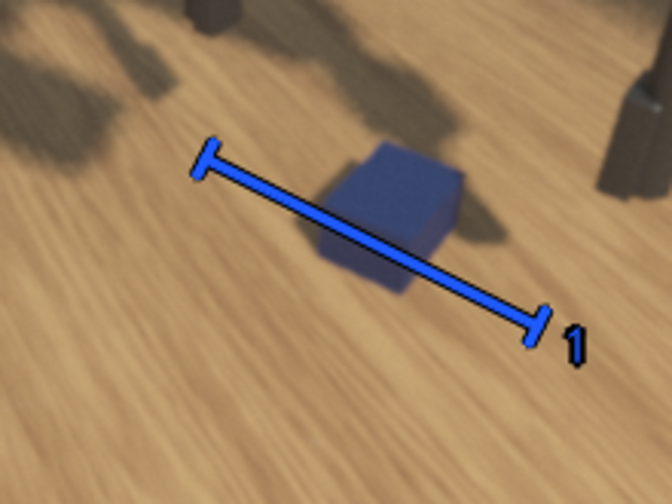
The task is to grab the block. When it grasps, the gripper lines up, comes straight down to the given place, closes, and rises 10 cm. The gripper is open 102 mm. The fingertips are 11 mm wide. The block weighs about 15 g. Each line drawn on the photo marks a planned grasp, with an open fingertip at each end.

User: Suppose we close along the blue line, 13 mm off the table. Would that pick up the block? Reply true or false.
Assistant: true
